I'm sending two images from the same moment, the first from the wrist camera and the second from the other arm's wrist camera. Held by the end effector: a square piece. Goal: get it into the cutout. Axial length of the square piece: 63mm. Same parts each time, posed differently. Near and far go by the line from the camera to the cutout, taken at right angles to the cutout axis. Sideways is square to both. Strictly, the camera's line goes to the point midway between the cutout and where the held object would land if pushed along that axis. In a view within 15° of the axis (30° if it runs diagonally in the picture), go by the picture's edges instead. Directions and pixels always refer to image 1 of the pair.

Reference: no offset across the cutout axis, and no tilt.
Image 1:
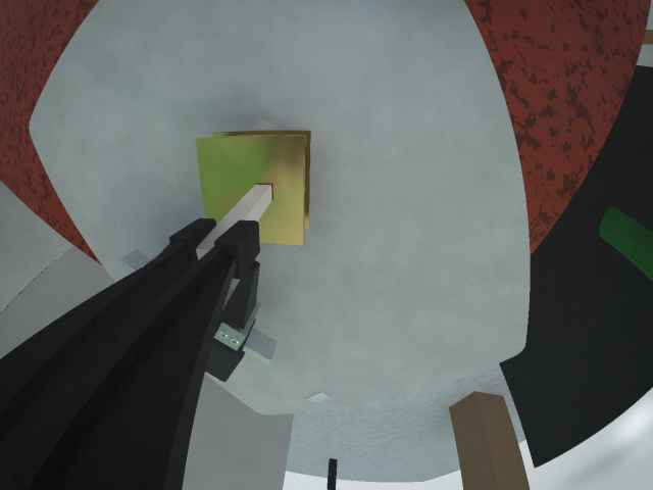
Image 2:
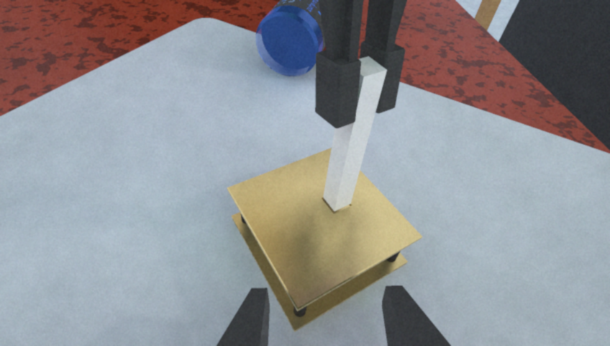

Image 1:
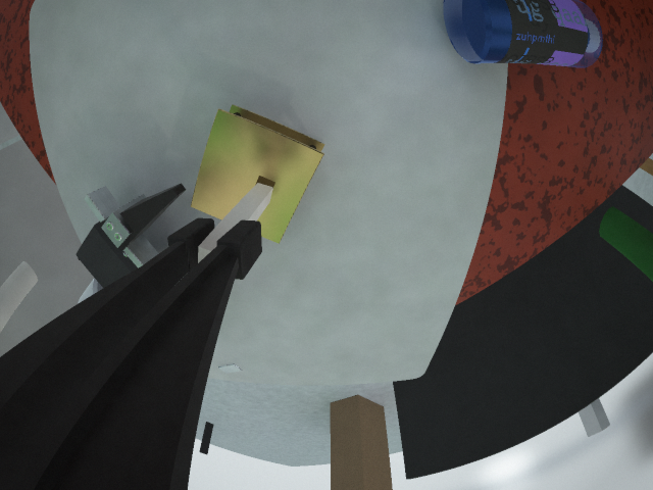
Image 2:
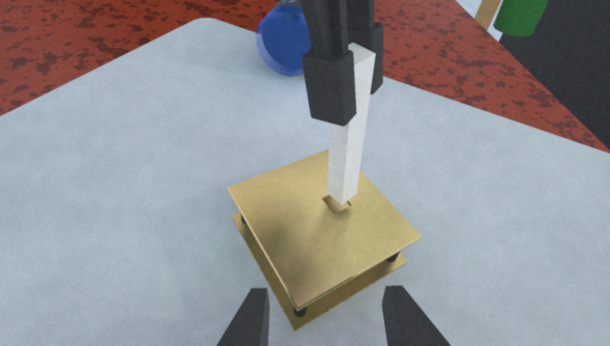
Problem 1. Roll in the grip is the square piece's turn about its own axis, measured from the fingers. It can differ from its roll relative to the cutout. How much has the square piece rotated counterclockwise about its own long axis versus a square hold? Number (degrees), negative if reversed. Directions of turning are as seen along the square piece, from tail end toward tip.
-15.3
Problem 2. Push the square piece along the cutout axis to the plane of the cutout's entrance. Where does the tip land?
[266, 188]

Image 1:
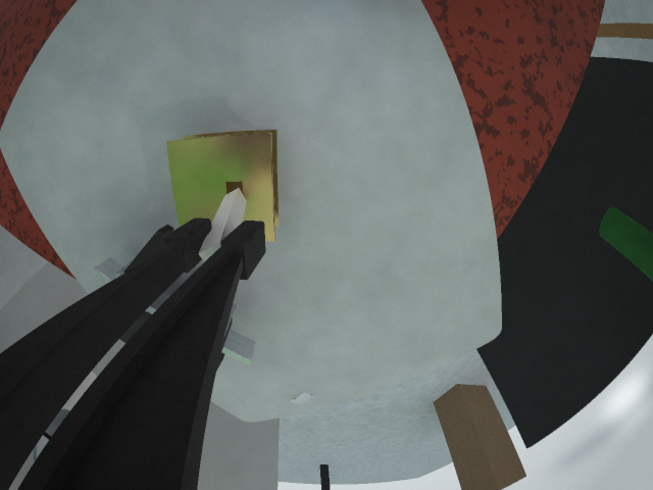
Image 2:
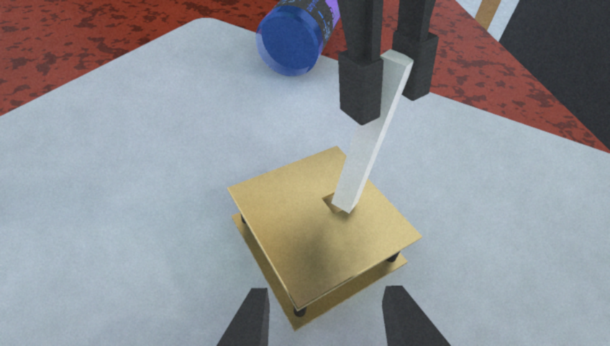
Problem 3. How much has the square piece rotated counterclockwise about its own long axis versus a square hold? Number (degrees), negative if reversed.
25.9
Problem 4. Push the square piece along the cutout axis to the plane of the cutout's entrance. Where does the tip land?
[237, 196]

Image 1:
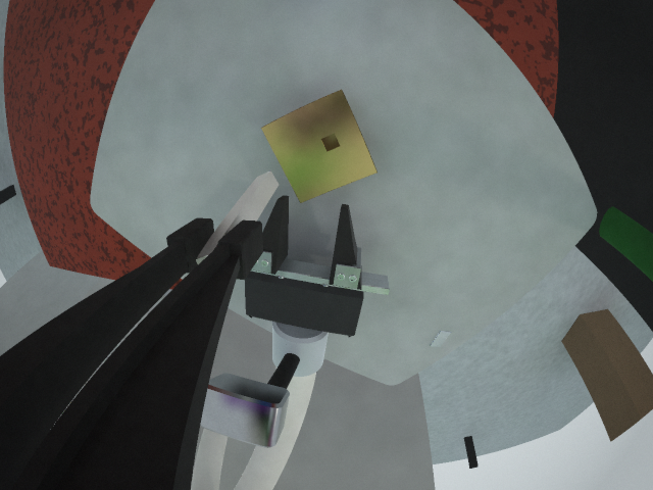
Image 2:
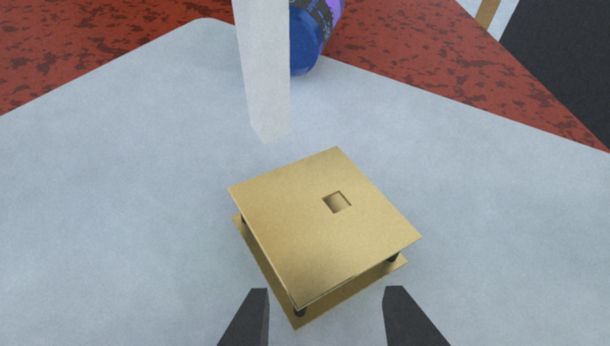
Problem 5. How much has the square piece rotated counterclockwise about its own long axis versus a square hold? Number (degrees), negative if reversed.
26.3
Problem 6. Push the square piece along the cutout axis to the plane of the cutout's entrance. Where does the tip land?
[288, 158]

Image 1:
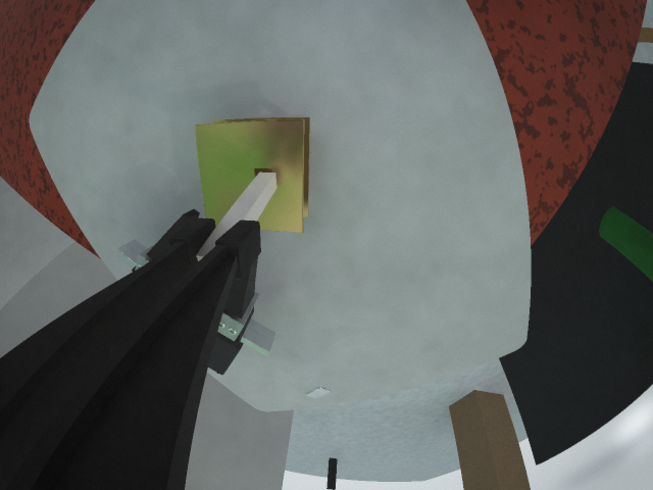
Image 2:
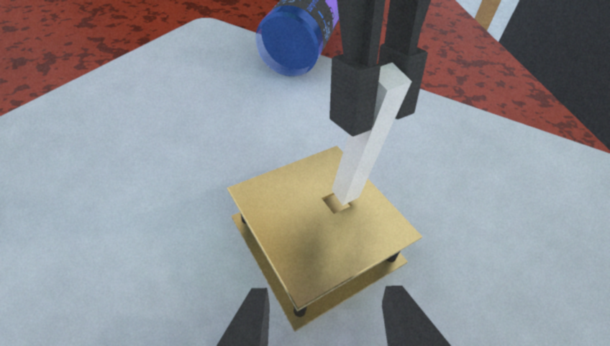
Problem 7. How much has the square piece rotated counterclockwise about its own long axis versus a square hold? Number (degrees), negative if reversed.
0.2
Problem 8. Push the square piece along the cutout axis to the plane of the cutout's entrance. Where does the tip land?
[270, 178]
